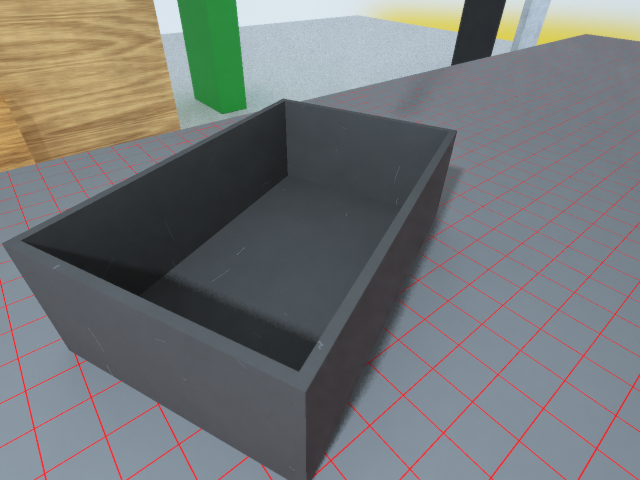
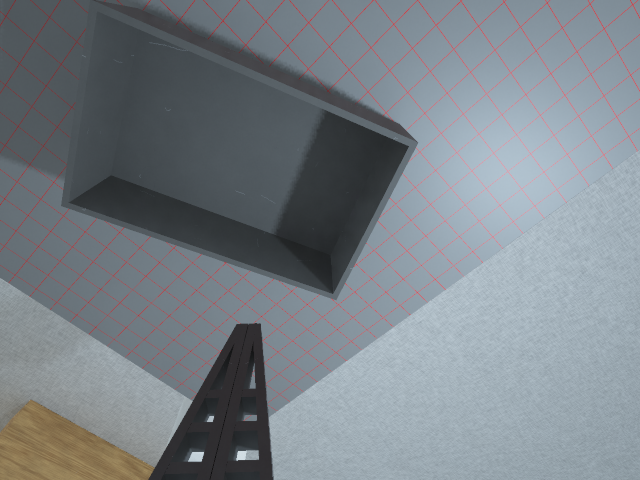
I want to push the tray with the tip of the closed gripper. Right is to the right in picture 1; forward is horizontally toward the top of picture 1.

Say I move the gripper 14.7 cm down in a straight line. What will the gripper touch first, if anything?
Nothing
